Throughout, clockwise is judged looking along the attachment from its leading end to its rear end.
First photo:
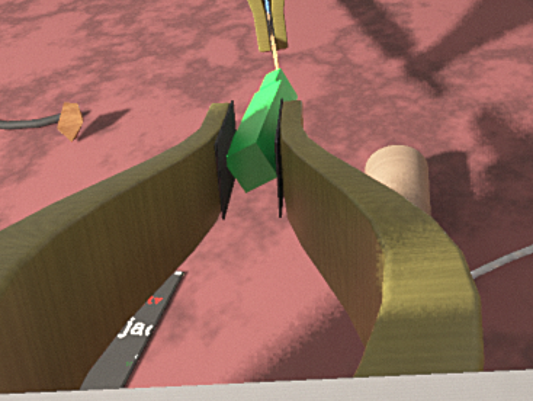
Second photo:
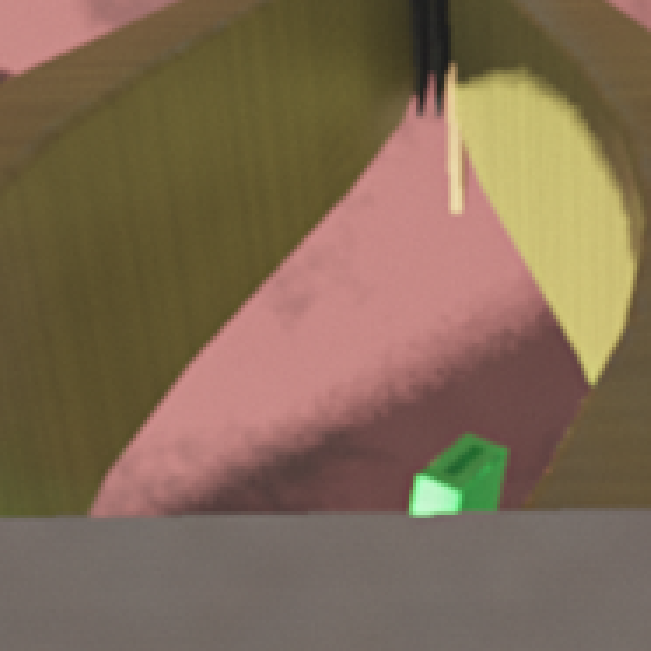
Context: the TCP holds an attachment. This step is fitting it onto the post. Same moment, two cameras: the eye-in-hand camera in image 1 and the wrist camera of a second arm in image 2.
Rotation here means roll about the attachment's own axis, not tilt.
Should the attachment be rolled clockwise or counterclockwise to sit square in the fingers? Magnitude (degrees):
Counterclockwise, 28°
